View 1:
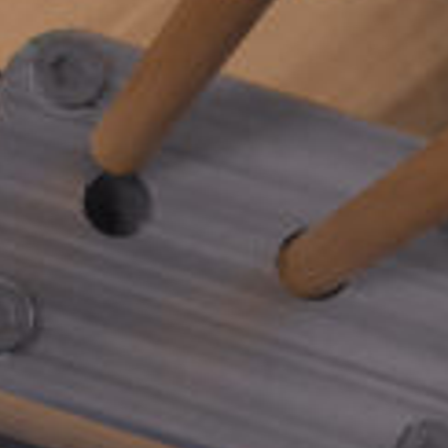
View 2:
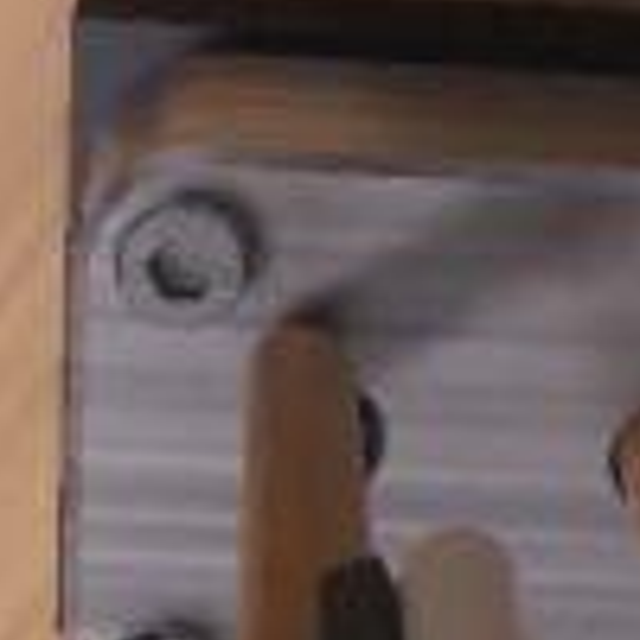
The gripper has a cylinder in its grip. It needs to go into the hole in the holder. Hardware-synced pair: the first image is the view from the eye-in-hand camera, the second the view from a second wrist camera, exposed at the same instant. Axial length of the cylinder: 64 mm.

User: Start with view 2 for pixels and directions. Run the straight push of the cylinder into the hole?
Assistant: Not yet. Swing the cylinder's tail end 4° to the far side, pivoting on its tip. Move the cylinder 1.2 mm right and 4.3 mm to the far side. Then guide it straight in.
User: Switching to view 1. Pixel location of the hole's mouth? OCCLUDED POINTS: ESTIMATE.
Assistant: (118, 202)
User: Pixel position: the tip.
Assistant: (121, 145)
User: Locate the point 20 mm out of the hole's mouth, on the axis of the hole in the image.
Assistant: (181, 133)
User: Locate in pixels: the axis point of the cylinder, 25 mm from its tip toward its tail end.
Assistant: (209, 23)
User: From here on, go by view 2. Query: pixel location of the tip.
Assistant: (299, 378)
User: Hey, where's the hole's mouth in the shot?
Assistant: (325, 440)
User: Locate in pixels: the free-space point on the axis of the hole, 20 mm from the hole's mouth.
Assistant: (332, 594)
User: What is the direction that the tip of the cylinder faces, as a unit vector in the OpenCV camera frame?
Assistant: [-0.04, -0.39, 0.92]
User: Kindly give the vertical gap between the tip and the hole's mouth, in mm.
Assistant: 2.5 mm
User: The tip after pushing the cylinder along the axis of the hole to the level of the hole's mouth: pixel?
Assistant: (299, 361)
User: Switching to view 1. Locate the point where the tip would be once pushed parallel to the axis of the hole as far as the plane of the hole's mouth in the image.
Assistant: (115, 153)
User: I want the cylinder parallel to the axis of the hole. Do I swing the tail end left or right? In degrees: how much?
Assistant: left, 1°
